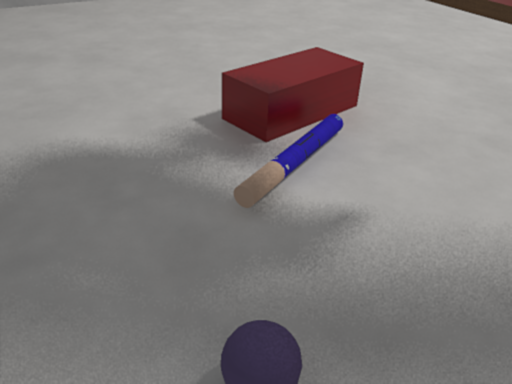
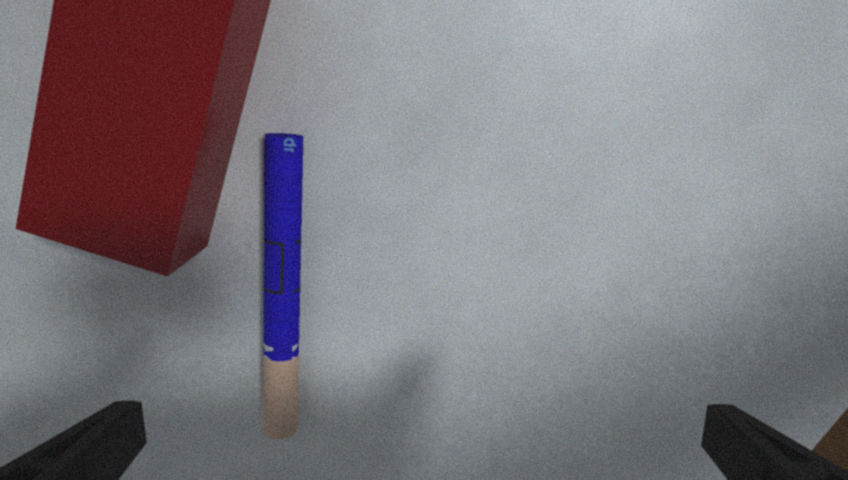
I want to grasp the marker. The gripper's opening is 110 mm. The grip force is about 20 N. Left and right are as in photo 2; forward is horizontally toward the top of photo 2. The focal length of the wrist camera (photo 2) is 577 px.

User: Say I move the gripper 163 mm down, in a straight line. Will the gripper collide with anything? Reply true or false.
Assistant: true

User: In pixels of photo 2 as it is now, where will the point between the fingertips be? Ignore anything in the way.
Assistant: (422, 226)

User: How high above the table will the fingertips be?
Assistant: -11 mm

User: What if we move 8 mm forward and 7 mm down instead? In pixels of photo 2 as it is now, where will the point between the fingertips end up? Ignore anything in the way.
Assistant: (424, 369)

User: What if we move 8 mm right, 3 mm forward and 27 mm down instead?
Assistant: (456, 347)

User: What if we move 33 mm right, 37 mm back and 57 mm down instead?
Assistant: (529, 423)

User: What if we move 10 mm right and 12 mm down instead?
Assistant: (469, 392)

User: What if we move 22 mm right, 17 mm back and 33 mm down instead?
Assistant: (509, 409)

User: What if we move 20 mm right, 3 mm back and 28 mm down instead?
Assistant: (507, 367)
